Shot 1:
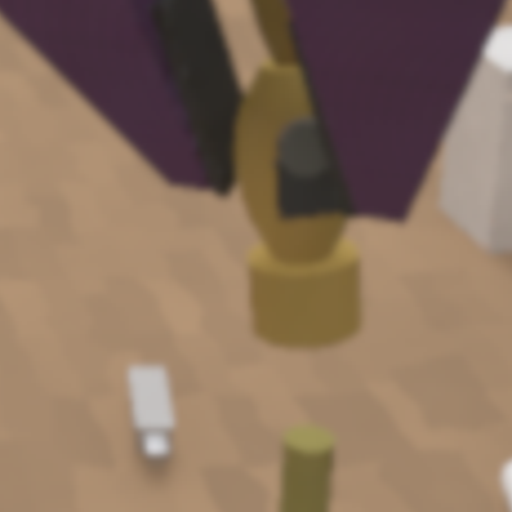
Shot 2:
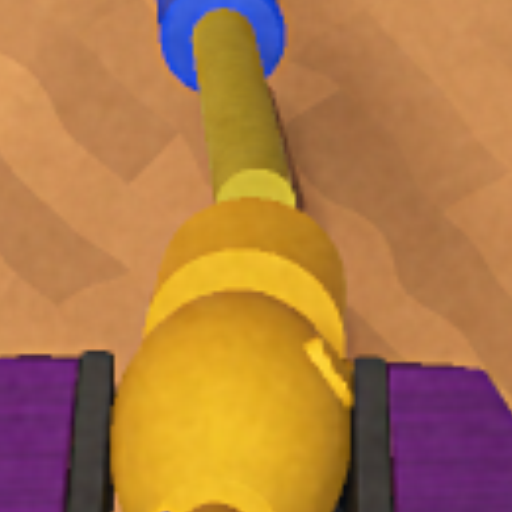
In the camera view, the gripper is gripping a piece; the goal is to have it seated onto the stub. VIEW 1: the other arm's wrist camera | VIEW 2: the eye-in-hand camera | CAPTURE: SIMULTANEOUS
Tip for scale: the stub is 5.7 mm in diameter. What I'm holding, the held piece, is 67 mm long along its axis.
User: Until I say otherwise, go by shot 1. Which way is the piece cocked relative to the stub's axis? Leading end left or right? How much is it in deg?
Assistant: Right, 7 deg
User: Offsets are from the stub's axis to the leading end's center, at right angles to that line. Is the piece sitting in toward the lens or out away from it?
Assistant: out
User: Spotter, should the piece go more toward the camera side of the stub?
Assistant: Yes
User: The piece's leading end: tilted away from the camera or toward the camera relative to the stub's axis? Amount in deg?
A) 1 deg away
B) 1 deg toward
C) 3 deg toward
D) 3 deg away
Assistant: C
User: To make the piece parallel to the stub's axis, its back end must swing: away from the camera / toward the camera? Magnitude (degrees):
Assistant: Toward, 3 deg
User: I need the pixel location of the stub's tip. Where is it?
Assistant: (309, 438)
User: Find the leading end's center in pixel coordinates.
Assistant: (307, 327)
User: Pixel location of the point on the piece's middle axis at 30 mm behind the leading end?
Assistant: (290, 63)
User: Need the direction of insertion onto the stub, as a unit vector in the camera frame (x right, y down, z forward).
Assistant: [-0.02, 0.93, 0.38]
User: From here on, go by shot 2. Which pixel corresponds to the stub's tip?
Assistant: (255, 206)
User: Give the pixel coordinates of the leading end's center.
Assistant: (252, 284)
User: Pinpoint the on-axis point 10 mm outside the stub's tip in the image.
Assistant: (266, 264)
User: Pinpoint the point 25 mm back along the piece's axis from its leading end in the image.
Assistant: (223, 482)
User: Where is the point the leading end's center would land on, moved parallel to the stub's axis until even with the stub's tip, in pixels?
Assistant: (238, 204)
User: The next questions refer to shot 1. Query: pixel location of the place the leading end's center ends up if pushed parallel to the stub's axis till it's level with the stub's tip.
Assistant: (300, 434)
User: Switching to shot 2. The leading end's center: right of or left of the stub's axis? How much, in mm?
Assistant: Left, 1.1 mm
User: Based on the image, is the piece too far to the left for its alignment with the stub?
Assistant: Yes
